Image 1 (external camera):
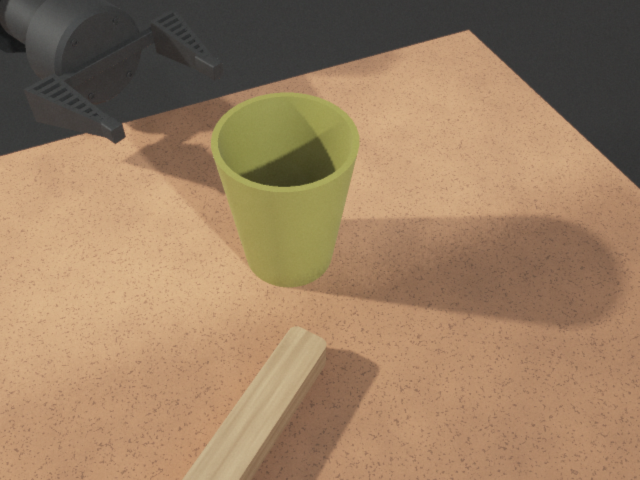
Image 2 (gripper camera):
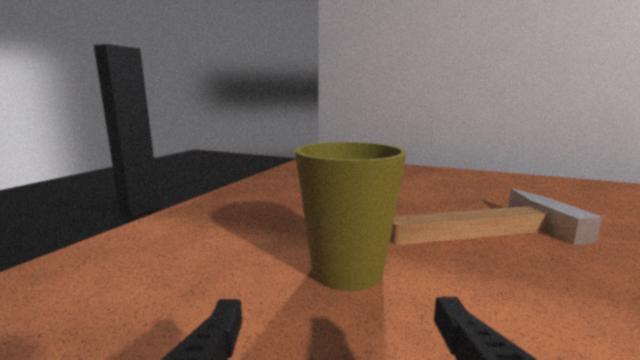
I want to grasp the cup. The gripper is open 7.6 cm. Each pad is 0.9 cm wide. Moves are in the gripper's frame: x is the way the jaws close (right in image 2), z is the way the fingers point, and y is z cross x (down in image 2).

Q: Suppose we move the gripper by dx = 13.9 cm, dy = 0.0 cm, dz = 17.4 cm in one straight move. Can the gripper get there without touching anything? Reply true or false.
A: false

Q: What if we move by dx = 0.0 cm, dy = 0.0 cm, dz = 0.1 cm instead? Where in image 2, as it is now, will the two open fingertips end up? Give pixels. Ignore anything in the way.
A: (242, 310) and (433, 308)

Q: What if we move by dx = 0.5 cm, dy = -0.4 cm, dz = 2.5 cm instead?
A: (262, 270) and (426, 268)

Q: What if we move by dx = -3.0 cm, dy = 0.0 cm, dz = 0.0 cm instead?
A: (165, 312) and (359, 310)

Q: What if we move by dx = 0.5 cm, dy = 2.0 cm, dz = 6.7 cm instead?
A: (275, 270) and (401, 269)

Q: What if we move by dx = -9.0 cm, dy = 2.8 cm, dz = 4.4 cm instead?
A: (93, 306) and (235, 305)

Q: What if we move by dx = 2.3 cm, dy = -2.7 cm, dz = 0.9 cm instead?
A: (300, 238) and (488, 237)

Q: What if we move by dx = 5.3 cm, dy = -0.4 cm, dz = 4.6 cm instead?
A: (361, 248) and (504, 247)
